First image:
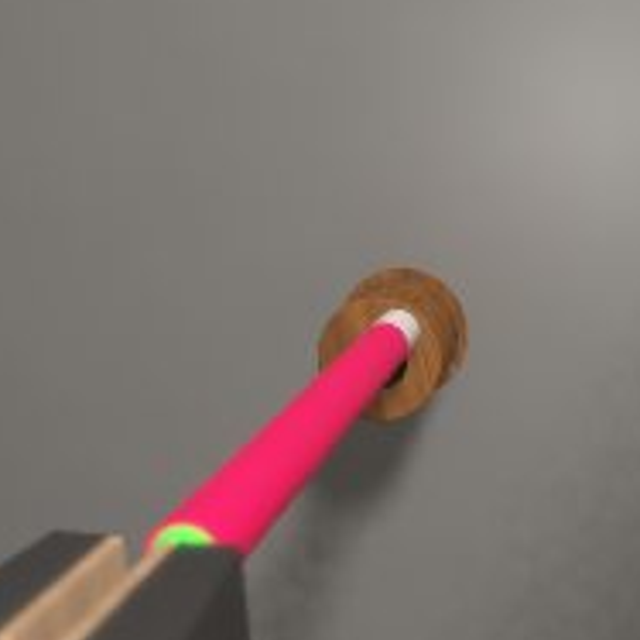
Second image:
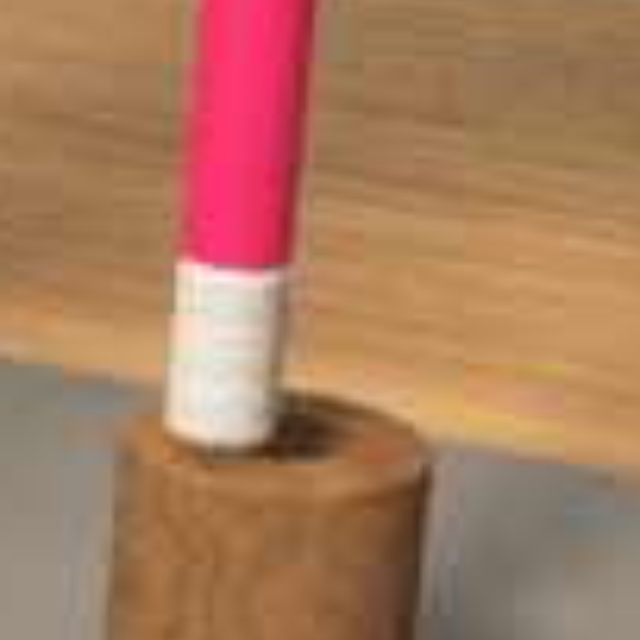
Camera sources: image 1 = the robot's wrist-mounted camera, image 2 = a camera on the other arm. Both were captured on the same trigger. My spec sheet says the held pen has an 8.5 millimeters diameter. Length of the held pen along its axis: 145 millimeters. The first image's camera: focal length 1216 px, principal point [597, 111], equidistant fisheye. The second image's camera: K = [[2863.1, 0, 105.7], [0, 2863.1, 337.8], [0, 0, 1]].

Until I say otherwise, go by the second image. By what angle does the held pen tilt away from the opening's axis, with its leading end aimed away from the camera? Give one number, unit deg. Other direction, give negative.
0
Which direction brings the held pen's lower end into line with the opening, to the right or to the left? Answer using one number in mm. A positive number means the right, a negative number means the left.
4
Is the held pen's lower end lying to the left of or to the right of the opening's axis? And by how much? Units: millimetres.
Left, 4 mm
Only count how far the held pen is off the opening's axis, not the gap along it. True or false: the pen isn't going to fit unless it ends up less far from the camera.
False
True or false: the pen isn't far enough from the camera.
True
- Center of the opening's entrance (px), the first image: [378, 360]
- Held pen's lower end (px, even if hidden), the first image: [398, 330]
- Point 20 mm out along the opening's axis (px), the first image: [358, 382]
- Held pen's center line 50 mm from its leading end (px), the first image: [346, 388]
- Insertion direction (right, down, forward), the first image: [0.00, 0.00, 1.00]
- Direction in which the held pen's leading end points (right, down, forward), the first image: [0.00, 0.00, 1.00]
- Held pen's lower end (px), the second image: [219, 437]
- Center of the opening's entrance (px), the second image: [277, 435]
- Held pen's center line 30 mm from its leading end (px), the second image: [253, 53]
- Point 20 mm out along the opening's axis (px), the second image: [300, 189]
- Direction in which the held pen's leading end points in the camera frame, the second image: [-0.07, 0.95, 0.29]
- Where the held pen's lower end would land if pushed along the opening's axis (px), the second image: [218, 457]
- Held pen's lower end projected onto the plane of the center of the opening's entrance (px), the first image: [400, 329]
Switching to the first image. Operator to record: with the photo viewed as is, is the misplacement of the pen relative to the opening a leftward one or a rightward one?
Rightward
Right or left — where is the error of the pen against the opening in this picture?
Right
